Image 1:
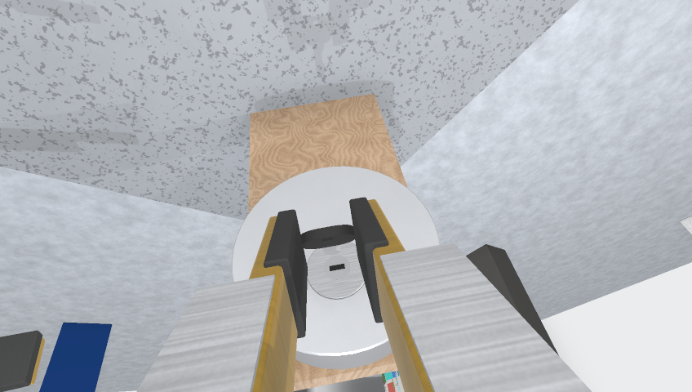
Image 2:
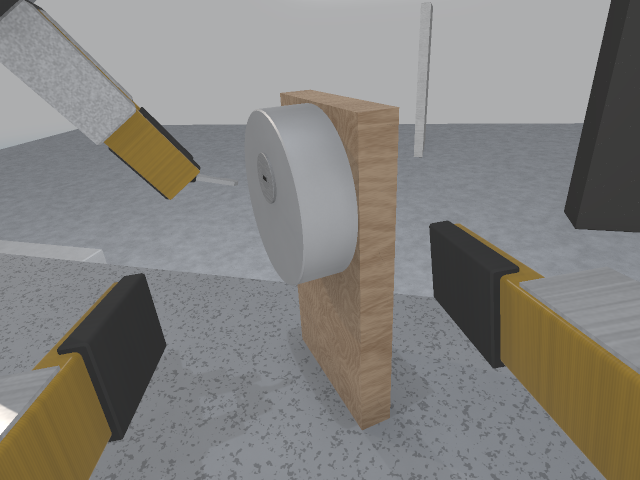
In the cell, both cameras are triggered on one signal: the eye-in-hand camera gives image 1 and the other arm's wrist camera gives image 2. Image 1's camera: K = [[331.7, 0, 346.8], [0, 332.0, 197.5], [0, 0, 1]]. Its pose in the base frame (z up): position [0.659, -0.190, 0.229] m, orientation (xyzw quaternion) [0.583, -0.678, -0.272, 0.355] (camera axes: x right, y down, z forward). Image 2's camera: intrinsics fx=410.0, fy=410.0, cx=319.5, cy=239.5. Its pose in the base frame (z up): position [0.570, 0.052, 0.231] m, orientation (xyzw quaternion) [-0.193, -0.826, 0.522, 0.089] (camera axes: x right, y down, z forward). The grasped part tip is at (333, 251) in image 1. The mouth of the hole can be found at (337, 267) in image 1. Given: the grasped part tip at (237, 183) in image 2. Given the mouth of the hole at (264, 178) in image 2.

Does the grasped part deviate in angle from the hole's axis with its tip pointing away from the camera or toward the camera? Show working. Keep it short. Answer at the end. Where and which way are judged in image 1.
If it were straight, the grasped part would be seen about 28° from end-on
It's seen about 9° from end-on
Its rear end leans 28 - 9 = 19° toward the camera, so its tip points away from the camera
So: Away

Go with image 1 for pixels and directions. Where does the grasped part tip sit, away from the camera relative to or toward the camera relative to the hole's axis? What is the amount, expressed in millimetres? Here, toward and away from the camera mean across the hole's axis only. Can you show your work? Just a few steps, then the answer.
Image 1: tip at (333, 251), hole at (337, 267)
Image 2: tip at (237, 183), hole at (264, 178)
Let g be the gap along the axis, d the offset away from image 1's camera, and s the offset to the right in image 1
s ≈ 0.0 mm
In image 1 it looks 7.2 mm out along the axis: 0.43 g + 0.9 d = 7.2
In image 2 it looks 16.6 mm out along the axis: 0.97 g + 0.07 d + 0.25 s = 16.6
Solving: g = 17.1 mm, d = -0.2 mm
So: 0.2 mm toward
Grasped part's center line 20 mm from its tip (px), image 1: (330, 244)
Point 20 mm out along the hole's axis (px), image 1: (333, 248)
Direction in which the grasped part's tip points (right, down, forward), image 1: [0.02, 0.30, 0.95]
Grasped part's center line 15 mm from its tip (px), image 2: (212, 179)
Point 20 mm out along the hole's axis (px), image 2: (233, 184)
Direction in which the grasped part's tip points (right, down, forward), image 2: [0.87, 0.08, 0.48]
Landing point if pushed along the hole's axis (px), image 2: (264, 178)
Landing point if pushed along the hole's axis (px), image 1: (337, 267)

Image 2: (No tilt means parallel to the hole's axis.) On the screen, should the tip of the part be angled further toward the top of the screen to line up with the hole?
Yes

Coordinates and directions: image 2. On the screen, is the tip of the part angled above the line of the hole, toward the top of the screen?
No

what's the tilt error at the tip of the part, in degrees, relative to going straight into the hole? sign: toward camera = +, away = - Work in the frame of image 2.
-7°

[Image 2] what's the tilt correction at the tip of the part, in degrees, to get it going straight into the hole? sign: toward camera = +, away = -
+7°
